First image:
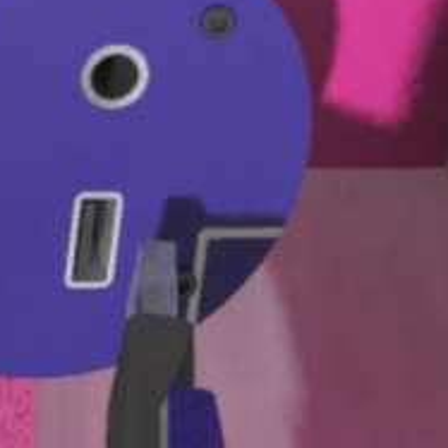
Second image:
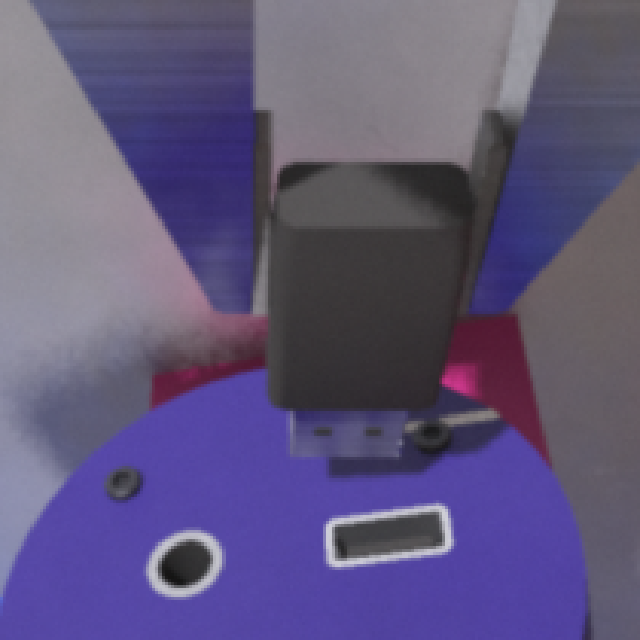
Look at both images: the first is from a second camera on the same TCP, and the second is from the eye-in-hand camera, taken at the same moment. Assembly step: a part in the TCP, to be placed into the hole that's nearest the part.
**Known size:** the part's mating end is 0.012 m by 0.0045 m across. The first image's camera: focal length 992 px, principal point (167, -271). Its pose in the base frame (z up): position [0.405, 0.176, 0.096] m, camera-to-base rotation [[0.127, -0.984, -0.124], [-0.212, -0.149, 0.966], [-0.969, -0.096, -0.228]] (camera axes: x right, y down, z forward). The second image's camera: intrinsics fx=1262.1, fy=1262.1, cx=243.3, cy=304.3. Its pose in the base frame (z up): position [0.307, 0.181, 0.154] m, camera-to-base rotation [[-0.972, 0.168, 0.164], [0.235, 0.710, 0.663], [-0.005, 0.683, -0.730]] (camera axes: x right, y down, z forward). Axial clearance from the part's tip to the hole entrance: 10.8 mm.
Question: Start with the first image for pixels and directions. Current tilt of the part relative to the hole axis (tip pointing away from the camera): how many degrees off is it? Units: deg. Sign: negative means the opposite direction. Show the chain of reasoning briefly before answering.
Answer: If it were straight, the part would be seen about 39° from end-on
It's seen about 49° from end-on
Its back end leans 49 - 39 = 10° away from the camera, so its tip points towards the camera
Answer: -10
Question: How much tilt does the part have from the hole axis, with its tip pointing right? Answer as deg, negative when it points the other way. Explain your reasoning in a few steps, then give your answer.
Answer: Tip at (151, 274)
20 mm back along its center line: (148, 435)
If it were straight, that would be at (188, 401)
The difference has a component of 46.9 px left
At about 9.5 px/mm, that's 46.9 / 9.5 = 4.9 mm
Its back end leans asin(4.9 / 20) = 14° that way, so its tip points right
Answer: +14
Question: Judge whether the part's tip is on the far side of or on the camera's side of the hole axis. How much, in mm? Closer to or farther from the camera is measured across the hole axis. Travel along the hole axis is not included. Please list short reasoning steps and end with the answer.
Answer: The first image: tip at (151, 274), hole at (94, 239)
The second image: tip at (343, 440), hole at (387, 535)
Let g be the gap along the axis, d the offset away from the first image's camera, and s the offset to the right in the first image
s ≈ 6.1 mm
In the first image it looks 5.7 mm out along the axis: 0.6 g + 0.8 d - 0.03 s = 5.7
In the second image it looks -1.9 mm across the axis (right is positive): 0.98 d - 0.21 s = -1.9
Solving: g = 10.6 mm, d = -0.6 mm
Answer: 0.6 mm to the camera's side
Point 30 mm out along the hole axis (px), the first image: (133, 421)
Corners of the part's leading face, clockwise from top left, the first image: (141, 236), (177, 241), (161, 310), (126, 306)
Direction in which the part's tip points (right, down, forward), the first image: [0.00, -0.35, 0.94]
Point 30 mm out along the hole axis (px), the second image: (338, 353)
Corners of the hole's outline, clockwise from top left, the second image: (331, 525), (441, 509), (446, 546), (333, 562)
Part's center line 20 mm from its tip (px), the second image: (357, 336)
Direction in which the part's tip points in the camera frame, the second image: [0.00, 0.60, 0.80]
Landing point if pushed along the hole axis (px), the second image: (360, 500)
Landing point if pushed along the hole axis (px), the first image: (136, 220)
